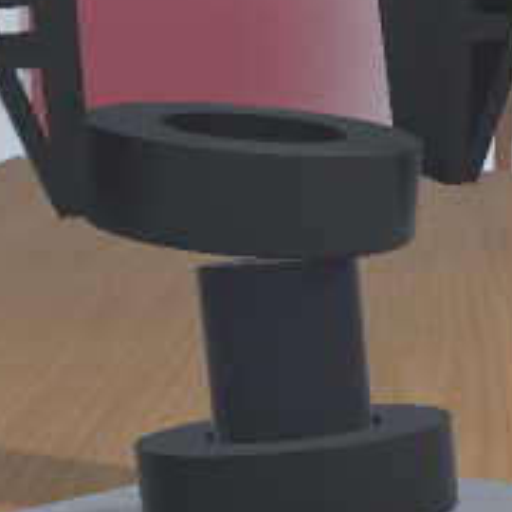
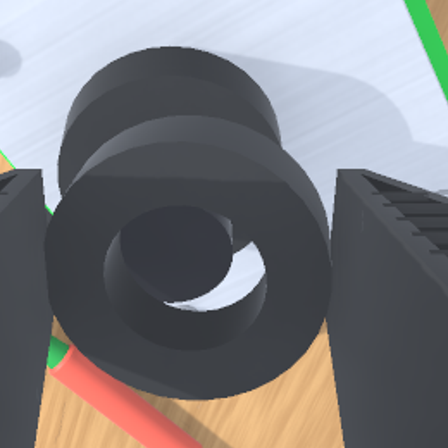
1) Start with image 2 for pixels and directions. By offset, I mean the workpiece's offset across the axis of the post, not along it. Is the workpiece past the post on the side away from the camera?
No

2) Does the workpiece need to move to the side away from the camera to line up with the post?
Yes

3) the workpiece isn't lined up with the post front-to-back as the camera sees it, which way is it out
forward, toward the camera

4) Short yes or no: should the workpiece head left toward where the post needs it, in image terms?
Yes

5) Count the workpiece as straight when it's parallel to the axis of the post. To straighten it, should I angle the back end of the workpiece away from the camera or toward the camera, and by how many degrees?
Away from the camera, 11 degrees

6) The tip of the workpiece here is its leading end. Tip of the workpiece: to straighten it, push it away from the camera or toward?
Toward

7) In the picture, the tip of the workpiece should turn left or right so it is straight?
left

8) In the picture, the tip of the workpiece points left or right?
right
